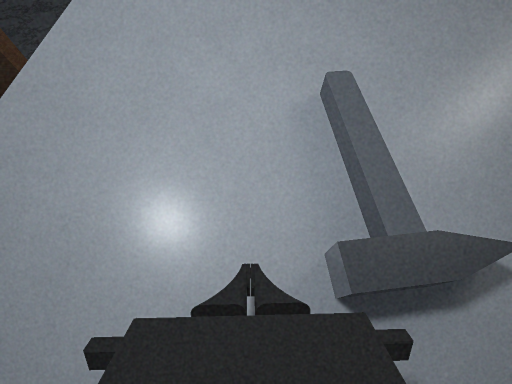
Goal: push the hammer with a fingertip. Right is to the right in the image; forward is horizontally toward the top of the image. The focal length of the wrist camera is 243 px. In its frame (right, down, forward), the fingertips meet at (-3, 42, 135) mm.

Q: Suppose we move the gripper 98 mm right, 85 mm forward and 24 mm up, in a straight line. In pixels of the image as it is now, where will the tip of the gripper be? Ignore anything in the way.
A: (404, 123)

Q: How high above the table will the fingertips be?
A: 37 mm

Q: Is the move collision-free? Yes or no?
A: Yes

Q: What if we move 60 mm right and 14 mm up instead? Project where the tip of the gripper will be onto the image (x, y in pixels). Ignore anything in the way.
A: (368, 262)

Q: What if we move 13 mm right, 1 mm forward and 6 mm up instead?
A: (274, 263)

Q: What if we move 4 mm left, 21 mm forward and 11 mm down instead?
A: (244, 236)

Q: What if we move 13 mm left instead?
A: (226, 267)

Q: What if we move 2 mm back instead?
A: (250, 271)

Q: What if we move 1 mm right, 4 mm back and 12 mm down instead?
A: (252, 278)
